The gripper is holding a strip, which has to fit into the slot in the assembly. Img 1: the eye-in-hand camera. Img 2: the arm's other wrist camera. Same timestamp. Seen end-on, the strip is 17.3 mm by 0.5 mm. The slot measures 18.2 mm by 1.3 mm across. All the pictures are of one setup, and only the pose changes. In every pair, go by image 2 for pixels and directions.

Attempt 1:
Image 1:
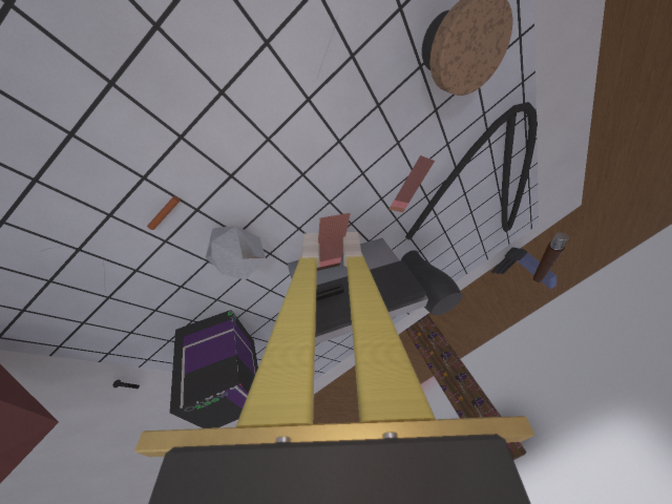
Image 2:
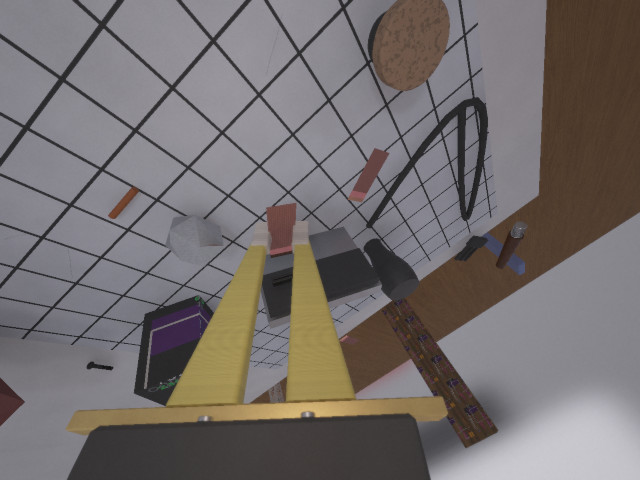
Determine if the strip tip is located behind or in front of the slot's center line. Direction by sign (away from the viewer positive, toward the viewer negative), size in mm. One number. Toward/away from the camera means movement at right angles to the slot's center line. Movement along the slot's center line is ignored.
0
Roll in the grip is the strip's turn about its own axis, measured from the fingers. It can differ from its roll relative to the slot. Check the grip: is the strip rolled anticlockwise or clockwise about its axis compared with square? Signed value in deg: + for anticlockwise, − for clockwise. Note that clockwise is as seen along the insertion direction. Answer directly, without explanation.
17
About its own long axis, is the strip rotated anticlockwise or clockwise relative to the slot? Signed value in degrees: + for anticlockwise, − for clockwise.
-1
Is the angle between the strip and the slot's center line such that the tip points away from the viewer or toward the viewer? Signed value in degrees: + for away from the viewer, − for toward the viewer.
10
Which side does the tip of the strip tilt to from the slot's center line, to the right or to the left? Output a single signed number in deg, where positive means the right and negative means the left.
-5
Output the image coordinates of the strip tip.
(282, 255)
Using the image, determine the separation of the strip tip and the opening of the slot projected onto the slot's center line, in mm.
25 mm

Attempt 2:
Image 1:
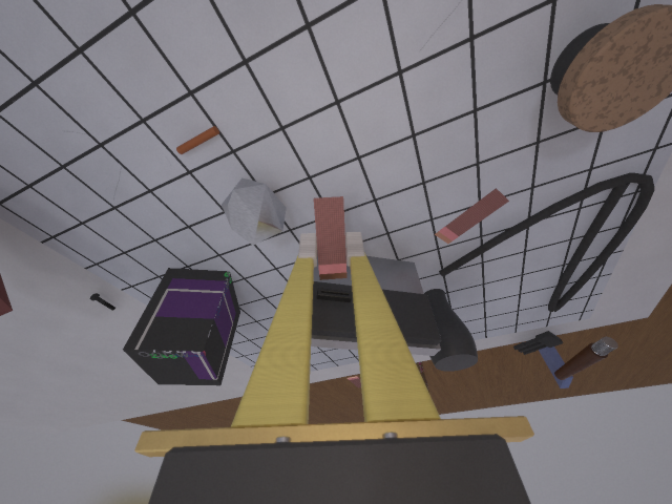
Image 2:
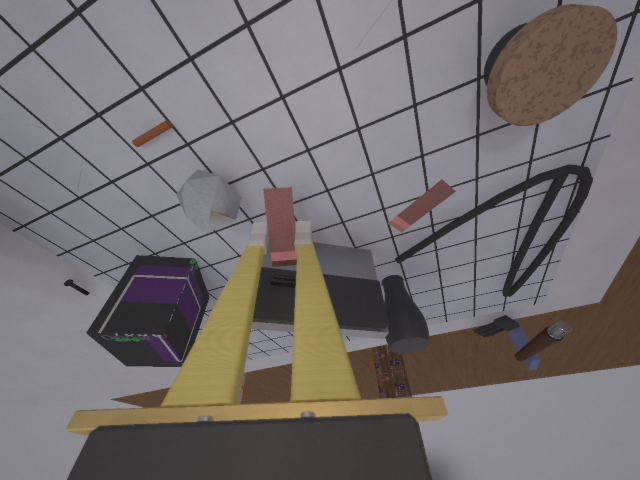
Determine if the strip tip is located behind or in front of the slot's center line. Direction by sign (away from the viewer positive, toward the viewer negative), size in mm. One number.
3
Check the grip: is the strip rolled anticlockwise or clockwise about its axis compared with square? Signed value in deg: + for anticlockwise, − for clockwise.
3
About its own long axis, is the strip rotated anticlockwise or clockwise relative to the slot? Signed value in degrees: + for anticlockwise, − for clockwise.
1
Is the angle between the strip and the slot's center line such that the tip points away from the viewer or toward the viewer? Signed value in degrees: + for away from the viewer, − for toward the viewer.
-27
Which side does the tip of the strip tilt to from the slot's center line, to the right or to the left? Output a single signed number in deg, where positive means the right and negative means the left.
15
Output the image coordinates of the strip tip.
(285, 265)
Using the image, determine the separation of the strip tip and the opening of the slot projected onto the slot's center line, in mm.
9 mm

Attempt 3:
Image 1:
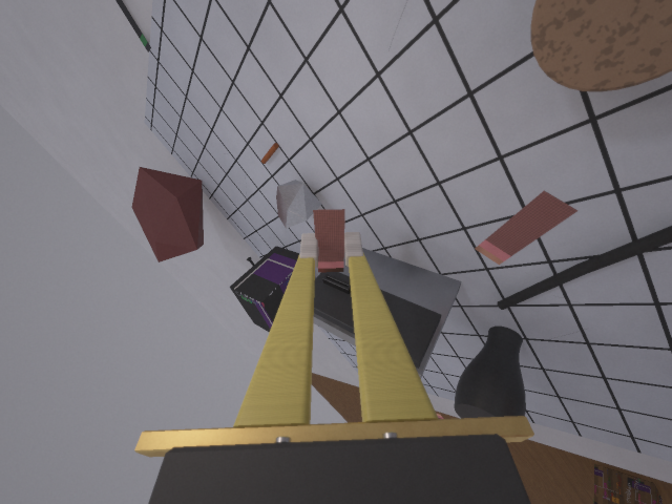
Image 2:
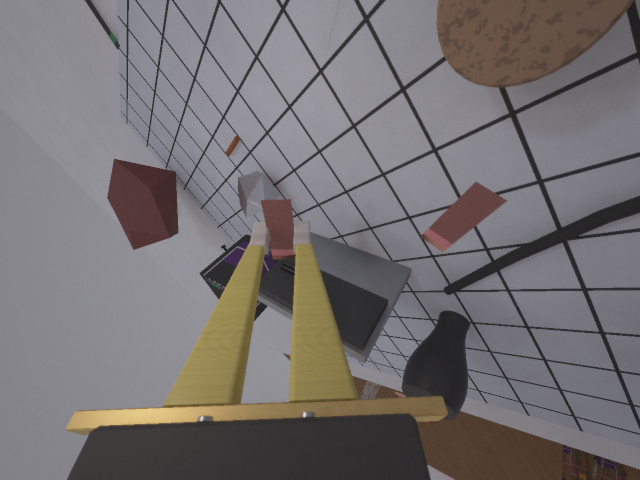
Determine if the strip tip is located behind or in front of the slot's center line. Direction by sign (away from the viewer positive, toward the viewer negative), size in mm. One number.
-2
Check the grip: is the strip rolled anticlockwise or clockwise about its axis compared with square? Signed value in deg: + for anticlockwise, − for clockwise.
0
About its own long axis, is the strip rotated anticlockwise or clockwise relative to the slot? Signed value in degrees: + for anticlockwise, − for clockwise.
35
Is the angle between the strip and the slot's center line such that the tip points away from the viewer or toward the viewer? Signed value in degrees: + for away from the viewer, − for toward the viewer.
4
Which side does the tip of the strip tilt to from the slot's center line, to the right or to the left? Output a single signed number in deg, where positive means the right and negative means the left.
-6
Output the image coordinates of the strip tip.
(285, 258)
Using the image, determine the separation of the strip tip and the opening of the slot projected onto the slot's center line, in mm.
13 mm

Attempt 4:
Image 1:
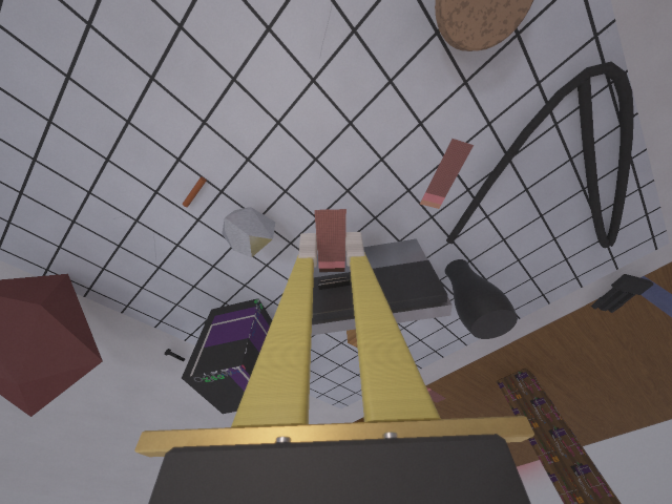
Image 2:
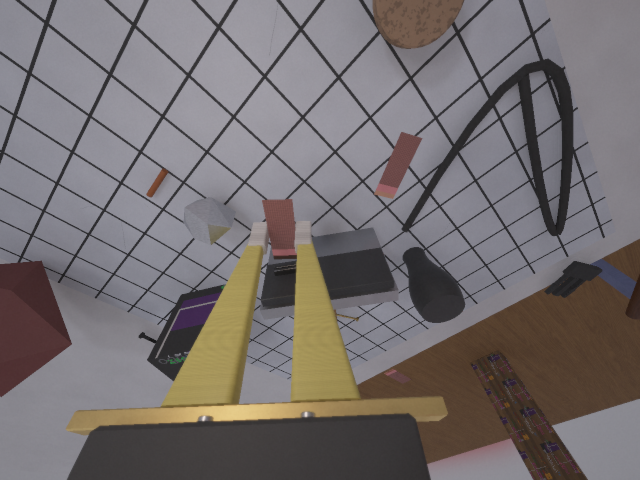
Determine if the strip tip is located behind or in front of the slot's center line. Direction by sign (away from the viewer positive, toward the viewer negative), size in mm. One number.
-2
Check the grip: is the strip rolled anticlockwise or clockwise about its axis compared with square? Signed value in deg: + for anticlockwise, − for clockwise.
0
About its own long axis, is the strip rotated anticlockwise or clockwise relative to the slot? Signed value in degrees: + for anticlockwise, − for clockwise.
-2
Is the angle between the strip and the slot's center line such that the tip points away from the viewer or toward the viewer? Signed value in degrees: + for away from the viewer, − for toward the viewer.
11
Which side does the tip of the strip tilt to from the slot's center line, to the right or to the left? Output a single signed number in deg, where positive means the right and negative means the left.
-6
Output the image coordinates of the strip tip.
(286, 258)
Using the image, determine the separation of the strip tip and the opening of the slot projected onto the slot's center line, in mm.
9 mm

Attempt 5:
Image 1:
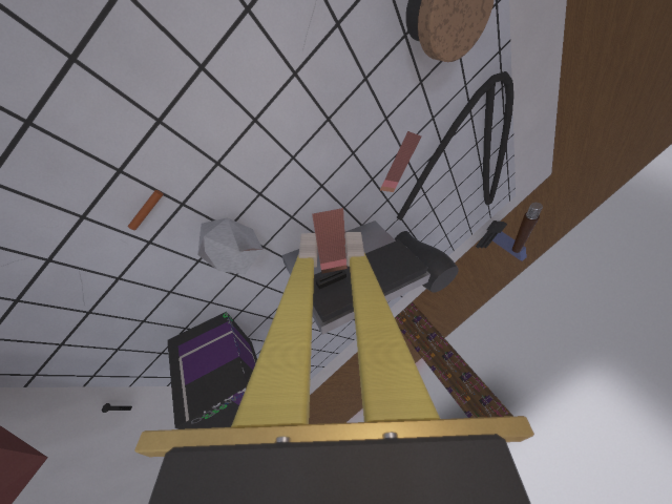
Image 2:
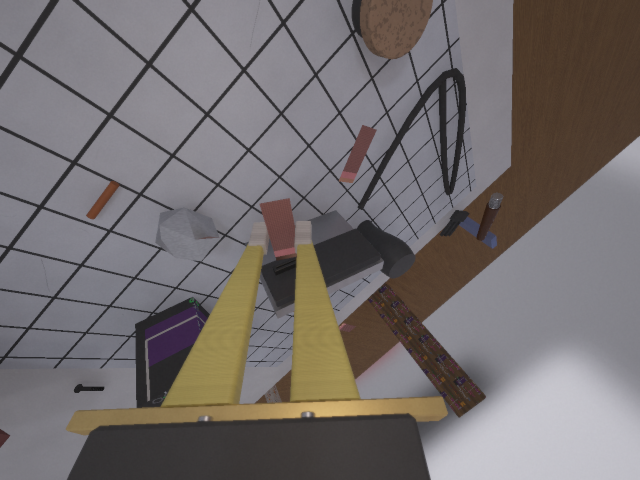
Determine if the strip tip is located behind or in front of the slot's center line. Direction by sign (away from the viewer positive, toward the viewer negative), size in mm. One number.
-6
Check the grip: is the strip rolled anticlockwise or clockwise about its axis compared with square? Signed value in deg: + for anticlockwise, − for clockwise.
10
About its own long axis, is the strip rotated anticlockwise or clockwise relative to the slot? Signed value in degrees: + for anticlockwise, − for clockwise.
-16
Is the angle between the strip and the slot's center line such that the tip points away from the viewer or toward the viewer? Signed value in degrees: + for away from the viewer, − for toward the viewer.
1
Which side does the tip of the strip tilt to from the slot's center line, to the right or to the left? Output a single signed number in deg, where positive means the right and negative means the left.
3
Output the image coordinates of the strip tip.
(288, 258)
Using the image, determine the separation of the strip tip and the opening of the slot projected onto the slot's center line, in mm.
12 mm
